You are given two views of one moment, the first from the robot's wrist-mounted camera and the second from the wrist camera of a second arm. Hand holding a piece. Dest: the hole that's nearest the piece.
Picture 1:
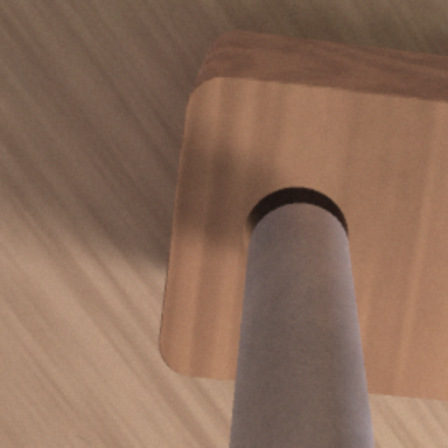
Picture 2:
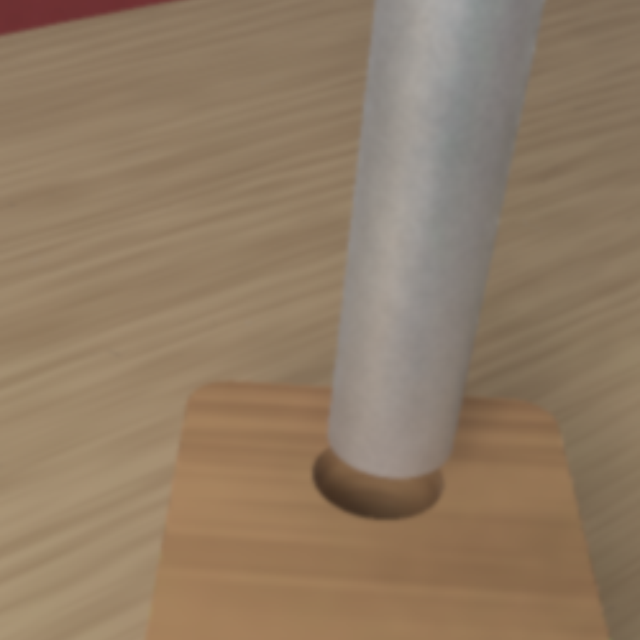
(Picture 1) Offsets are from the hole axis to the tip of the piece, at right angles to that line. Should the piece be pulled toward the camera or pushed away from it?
pushed
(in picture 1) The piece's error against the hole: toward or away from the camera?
Toward
